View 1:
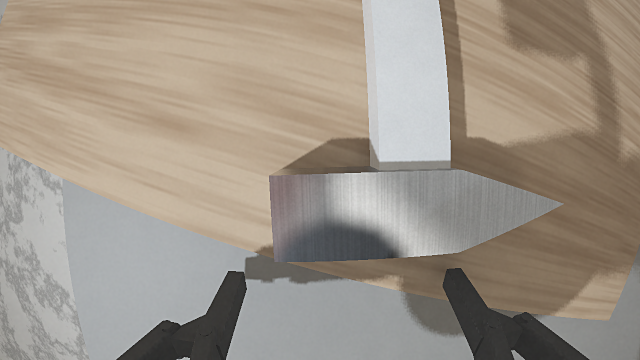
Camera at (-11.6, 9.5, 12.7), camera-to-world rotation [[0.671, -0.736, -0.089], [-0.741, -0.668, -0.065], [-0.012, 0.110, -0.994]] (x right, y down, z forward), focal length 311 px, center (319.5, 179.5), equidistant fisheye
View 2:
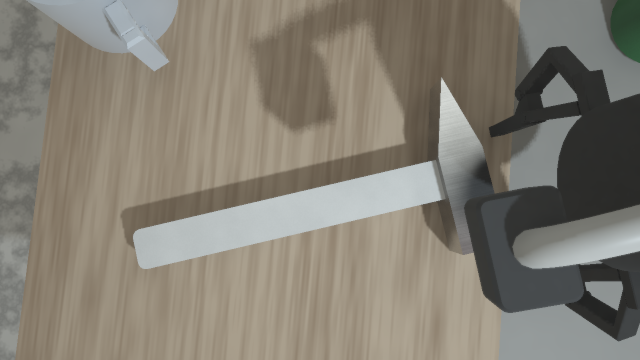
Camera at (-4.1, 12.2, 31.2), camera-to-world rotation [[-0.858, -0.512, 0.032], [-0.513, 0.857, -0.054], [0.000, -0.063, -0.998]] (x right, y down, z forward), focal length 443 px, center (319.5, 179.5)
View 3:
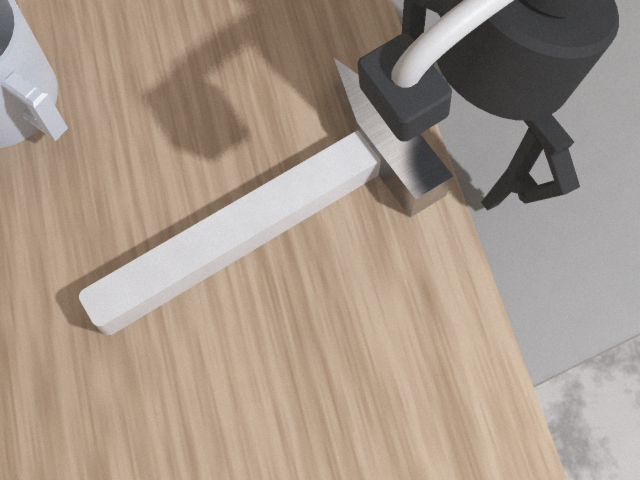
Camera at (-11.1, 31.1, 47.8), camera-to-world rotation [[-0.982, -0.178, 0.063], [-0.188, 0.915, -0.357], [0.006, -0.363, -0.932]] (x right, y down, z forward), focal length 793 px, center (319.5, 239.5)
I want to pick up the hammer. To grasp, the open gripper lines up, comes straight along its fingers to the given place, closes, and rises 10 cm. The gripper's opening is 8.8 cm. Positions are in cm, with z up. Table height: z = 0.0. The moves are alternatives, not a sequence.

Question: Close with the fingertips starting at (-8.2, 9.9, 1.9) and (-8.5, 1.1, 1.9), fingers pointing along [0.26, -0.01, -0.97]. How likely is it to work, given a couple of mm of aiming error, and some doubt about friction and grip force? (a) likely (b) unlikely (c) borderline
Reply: b

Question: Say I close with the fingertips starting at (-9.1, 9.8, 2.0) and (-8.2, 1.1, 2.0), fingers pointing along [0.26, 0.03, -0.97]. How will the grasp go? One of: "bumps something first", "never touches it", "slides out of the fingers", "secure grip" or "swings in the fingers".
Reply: slides out of the fingers
